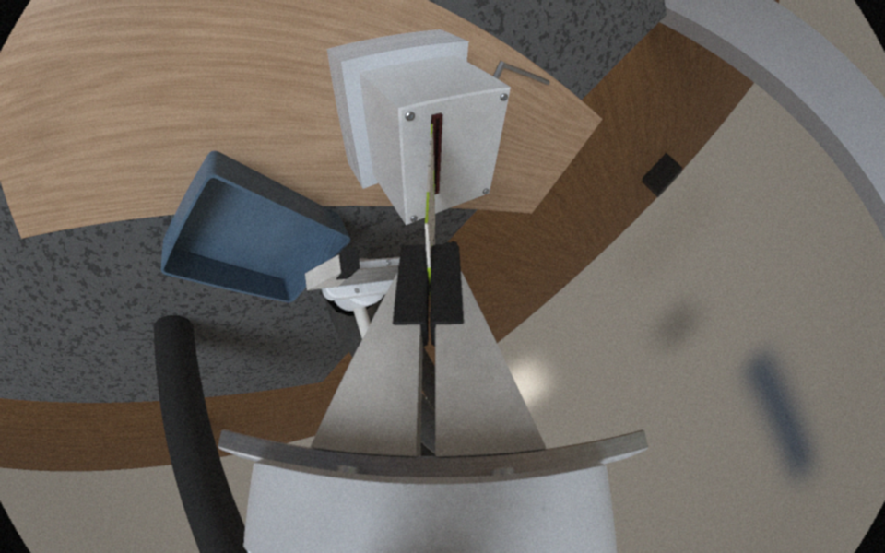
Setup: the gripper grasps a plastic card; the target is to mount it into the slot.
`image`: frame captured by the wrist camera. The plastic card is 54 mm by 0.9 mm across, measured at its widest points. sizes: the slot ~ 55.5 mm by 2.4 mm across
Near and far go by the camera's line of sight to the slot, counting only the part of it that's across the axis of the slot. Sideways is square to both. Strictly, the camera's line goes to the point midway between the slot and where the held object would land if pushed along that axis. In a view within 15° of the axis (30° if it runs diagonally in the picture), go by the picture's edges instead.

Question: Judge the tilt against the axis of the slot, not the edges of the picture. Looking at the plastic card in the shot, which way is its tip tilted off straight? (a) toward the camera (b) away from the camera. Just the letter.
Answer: b

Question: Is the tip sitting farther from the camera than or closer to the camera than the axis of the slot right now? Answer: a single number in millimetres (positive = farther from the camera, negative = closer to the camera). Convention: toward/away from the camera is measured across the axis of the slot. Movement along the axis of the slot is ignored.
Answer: -2.9

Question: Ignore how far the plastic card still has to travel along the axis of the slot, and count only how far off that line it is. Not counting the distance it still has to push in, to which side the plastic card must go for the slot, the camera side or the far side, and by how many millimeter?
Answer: To the far side, 2.9 mm.

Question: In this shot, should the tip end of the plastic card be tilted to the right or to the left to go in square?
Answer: It should be tilted to the left.

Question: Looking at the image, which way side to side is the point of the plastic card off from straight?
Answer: Right
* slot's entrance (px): (436, 159)
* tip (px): (433, 168)
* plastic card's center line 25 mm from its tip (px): (432, 191)
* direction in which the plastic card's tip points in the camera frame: [-0.01, -0.74, 0.67]
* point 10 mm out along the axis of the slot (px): (445, 168)
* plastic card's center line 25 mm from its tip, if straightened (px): (456, 194)
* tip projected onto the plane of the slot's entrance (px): (427, 162)
